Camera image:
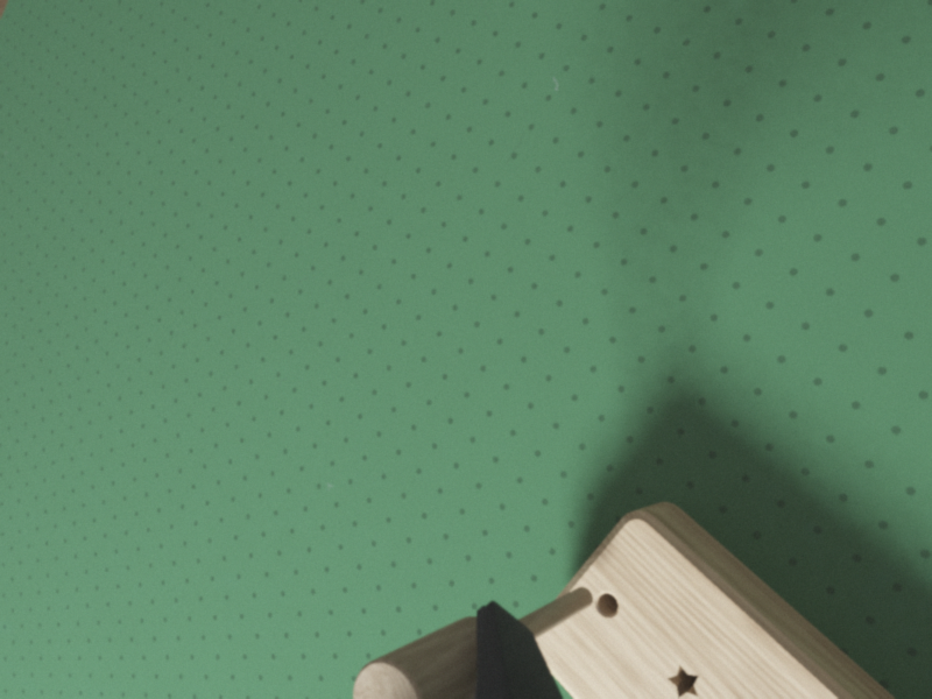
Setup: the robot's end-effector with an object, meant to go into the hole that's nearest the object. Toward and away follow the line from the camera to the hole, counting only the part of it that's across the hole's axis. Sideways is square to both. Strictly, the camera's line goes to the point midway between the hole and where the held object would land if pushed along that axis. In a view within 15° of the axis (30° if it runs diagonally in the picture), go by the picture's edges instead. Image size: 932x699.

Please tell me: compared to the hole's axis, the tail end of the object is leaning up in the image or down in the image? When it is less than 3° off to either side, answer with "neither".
neither
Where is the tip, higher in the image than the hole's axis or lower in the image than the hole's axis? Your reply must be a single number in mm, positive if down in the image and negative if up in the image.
-3.9
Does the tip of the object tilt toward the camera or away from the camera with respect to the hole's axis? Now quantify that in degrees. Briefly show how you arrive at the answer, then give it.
Tip at [583, 597]
50 mm back along its center line: [458, 668]
If it were straight, that would be at [475, 655]
The difference has a component of 21.5 px away from the camera
At about 4.96 px/mm, that's 21.5 / 4.96 = 4.3 mm
Its tail end leans asin(4.3 / 50) = 5° that way, so its tip points toward the camera
Final answer: toward, 5°
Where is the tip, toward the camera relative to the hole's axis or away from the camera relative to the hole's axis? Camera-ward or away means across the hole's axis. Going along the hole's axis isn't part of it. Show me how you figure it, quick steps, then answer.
Tip at [583, 597], hole at [607, 604]
Gap along the axis ≈ 6.6 mm
Pushed straight in, it lands at [593, 591]
Its miss has a component of 5.6 px away from the camera
Scale that way ≈ 3.93 px/mm
Offset = 5.6 / 3.93 = 1.4 mm
Final answer: away
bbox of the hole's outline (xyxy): [596, 593, 617, 615]
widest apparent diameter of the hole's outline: 23 px
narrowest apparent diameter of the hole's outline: 20 px
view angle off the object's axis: 30°
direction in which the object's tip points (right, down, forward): [0.56, 0.03, 0.83]
